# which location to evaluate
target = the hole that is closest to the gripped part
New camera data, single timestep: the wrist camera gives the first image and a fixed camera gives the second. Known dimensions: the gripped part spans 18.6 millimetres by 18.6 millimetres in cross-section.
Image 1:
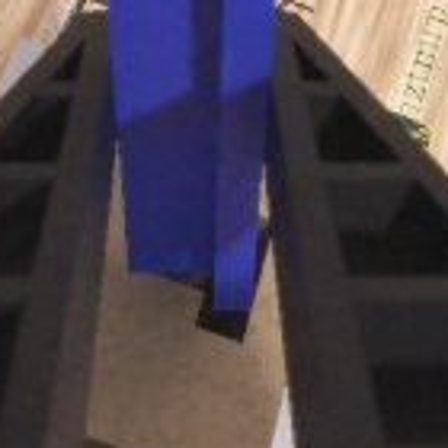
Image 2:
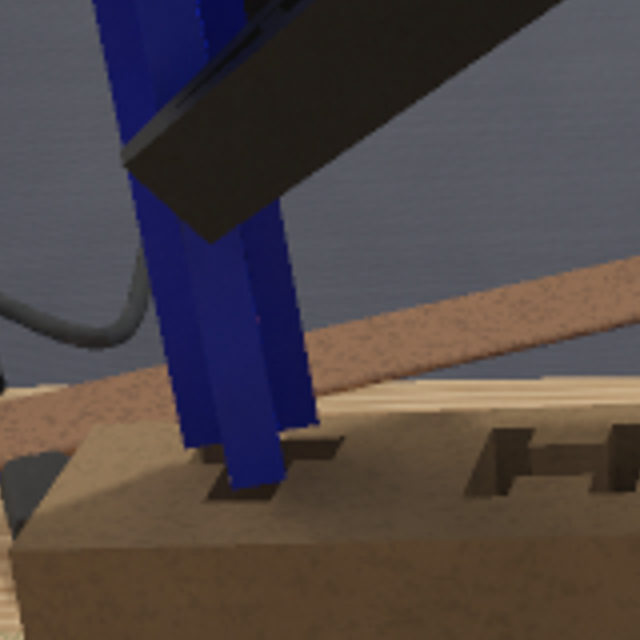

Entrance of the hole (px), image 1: [197, 258]
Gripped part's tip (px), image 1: [189, 250]
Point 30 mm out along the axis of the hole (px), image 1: [225, 172]
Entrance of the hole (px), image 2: [254, 470]
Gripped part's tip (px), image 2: [254, 450]
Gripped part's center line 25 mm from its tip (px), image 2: [222, 287]
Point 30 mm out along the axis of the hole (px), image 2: [223, 263]
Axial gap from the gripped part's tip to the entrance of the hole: 4 mm
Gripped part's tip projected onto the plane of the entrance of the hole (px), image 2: [257, 474]
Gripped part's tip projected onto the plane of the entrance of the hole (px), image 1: [186, 259]

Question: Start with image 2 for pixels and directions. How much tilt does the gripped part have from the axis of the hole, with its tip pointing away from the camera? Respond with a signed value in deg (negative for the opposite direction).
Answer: 7

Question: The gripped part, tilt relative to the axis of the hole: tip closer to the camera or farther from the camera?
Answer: Farther

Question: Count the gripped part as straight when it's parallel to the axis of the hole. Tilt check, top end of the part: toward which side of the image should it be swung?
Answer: Right

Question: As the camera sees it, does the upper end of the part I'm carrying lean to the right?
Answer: No

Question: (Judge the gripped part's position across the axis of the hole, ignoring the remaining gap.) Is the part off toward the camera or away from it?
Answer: toward

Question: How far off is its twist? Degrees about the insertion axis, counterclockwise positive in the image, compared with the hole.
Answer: +17

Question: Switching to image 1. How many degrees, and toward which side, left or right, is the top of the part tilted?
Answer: 8 degrees, left

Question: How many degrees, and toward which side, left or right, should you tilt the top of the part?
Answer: 8 degrees, right

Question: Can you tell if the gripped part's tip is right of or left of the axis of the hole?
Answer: Left
